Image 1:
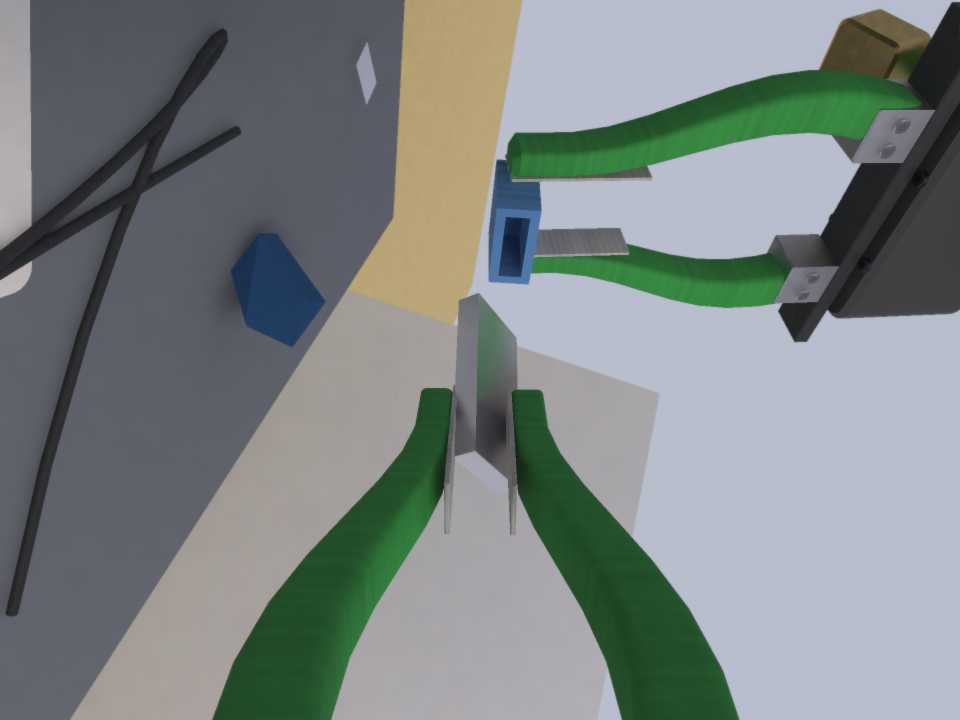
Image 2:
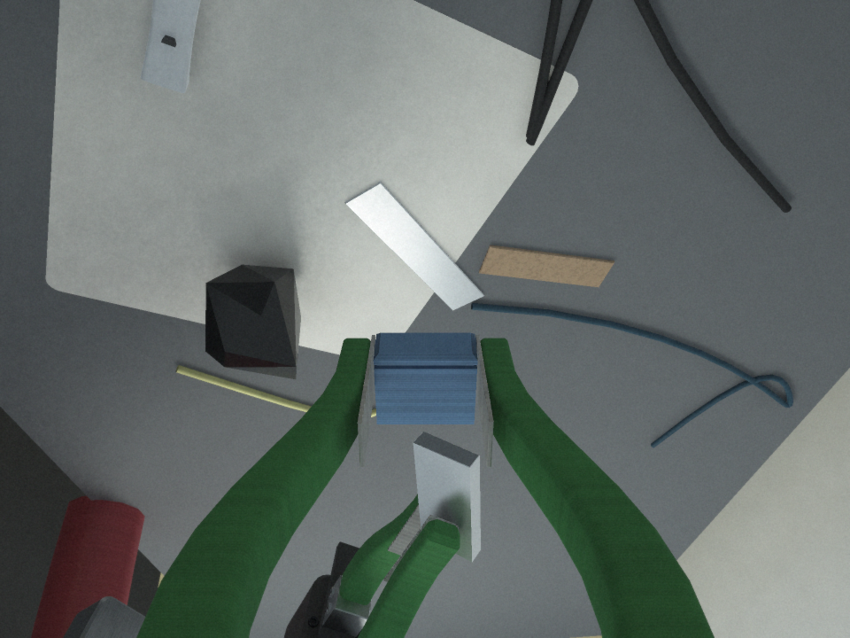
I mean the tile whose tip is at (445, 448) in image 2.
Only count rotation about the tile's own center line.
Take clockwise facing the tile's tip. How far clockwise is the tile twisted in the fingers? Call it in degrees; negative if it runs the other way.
+30

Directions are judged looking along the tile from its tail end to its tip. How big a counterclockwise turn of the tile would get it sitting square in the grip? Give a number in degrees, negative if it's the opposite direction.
-30

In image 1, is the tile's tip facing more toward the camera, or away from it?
Away
